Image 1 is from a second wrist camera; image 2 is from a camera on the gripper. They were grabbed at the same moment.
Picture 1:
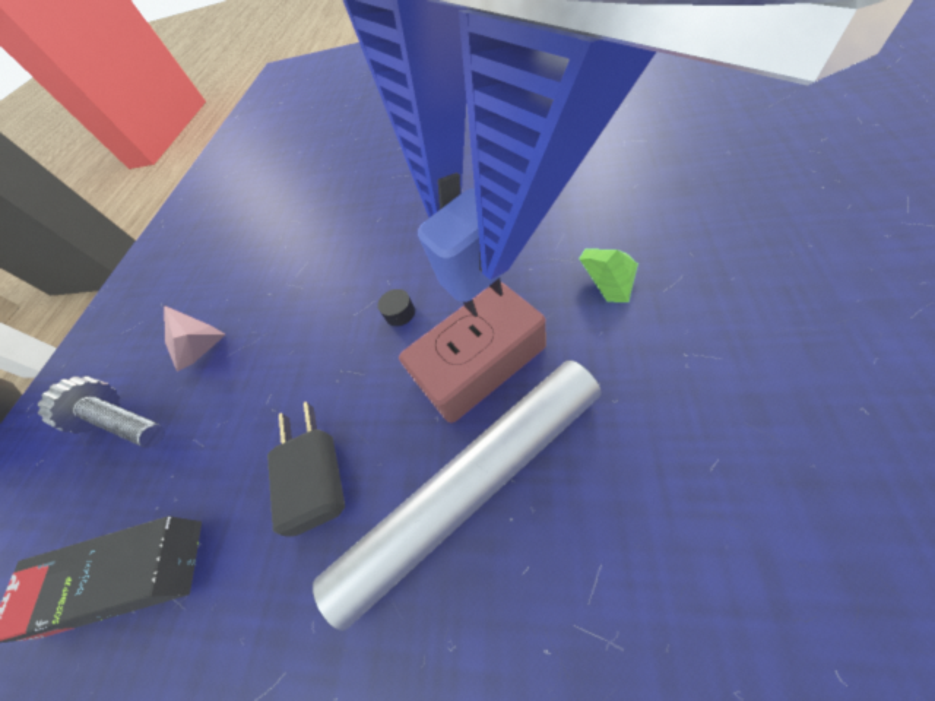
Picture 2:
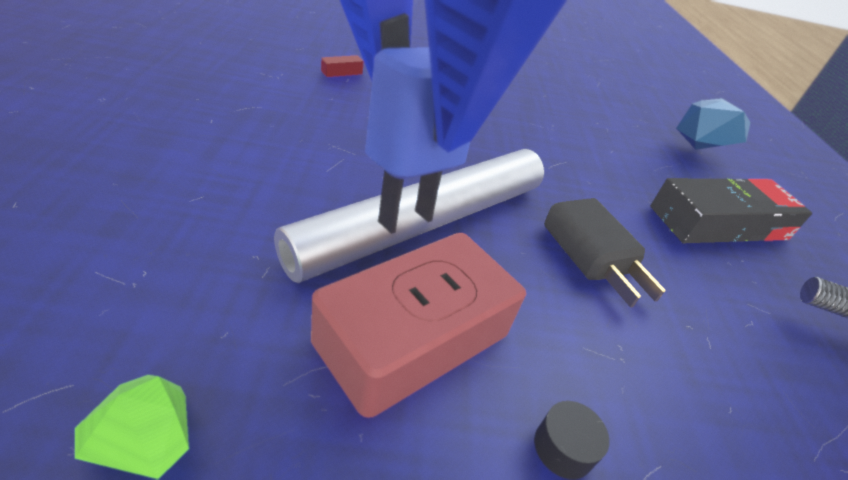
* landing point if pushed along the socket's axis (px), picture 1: [493, 336]
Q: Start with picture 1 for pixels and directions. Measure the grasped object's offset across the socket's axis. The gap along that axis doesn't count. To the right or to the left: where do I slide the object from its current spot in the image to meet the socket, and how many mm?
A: To the left, 12.6 mm
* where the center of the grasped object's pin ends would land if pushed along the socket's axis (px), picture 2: [393, 283]
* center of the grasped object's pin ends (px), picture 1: [484, 301]
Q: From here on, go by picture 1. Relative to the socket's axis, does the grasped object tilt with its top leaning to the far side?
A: no
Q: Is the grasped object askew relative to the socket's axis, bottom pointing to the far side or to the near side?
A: far side
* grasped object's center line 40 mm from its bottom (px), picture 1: [463, 228]
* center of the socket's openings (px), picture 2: [435, 288]
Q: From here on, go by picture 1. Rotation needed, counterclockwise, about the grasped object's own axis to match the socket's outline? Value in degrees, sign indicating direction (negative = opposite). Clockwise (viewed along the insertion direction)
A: 0
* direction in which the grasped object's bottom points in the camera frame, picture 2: [-0.16, 0.81, 0.56]
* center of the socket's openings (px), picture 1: [464, 339]
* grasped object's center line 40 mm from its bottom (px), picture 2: [429, 76]
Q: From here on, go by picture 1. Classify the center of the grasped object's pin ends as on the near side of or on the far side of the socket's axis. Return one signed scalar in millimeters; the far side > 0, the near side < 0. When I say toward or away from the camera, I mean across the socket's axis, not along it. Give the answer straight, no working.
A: -3.3
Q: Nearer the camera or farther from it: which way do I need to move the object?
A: Farther from it.
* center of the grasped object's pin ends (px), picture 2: [405, 222]
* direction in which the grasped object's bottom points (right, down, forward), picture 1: [0.18, 0.42, 0.89]
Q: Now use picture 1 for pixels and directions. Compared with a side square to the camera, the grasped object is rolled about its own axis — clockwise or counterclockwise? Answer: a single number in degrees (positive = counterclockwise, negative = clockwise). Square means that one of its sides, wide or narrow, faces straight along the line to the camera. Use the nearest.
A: +27
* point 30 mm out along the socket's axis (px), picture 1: [447, 296]
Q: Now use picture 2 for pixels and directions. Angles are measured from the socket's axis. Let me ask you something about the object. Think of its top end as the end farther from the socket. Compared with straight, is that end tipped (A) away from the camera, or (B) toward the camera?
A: A
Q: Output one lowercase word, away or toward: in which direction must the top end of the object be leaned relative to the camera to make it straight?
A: toward
